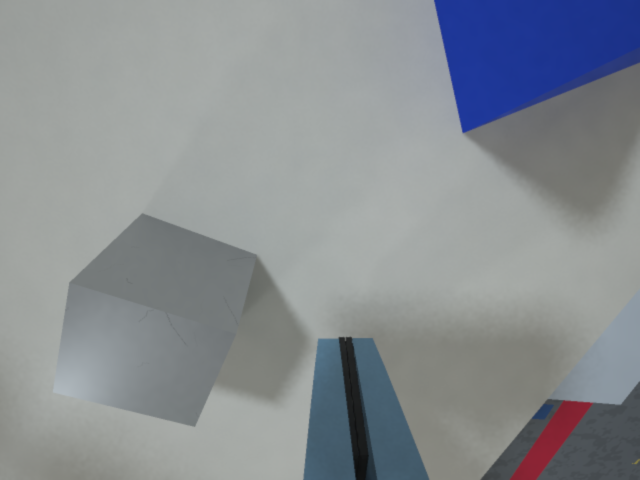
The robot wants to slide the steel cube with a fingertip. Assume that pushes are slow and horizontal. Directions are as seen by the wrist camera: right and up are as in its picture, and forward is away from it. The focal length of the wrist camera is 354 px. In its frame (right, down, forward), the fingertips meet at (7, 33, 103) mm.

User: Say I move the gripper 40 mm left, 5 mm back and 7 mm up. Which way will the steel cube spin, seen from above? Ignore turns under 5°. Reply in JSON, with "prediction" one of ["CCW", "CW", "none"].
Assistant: {"prediction": "CW"}

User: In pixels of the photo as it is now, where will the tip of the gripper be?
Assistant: (203, 335)

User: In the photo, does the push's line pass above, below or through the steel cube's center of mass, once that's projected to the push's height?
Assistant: Below it

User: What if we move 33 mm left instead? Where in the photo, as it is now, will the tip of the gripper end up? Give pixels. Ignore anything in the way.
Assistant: (230, 354)

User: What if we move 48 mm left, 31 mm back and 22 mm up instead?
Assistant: (120, 296)
